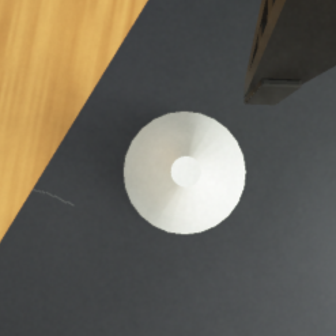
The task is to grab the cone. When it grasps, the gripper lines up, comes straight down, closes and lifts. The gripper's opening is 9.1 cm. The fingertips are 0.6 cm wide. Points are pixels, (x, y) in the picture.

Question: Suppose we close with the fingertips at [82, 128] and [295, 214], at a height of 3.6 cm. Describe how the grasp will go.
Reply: It's held firmly, and lifts cleanly.
